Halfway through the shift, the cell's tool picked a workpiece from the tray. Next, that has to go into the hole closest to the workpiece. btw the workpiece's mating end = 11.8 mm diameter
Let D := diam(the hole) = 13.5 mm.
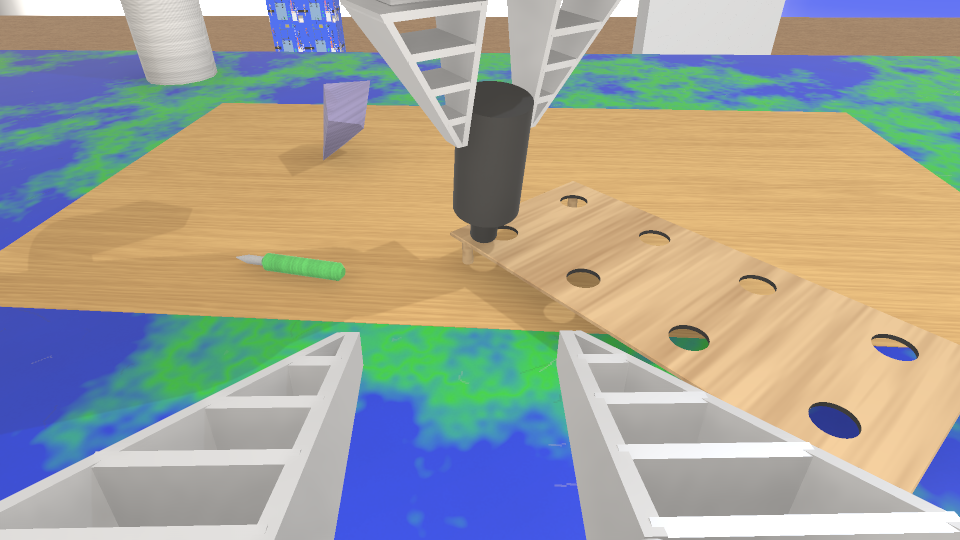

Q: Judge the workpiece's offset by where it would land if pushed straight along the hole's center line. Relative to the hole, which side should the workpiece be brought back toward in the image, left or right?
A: Right
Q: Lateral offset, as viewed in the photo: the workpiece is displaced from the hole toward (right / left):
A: Left
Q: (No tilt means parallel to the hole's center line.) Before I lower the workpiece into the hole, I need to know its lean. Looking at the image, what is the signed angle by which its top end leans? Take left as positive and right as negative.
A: -4°
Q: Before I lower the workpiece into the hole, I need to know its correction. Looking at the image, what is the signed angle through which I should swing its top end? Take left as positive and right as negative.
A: 4°
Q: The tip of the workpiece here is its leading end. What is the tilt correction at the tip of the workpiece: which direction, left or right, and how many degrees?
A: Right, 4°
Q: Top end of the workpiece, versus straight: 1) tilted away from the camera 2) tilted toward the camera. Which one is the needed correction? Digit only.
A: 1
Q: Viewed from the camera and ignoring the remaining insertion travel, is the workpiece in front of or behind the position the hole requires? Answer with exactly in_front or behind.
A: in_front
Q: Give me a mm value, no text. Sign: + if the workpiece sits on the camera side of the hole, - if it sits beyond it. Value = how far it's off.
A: 5.1
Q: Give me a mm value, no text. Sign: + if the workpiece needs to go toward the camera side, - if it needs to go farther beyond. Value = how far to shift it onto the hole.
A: -5.1
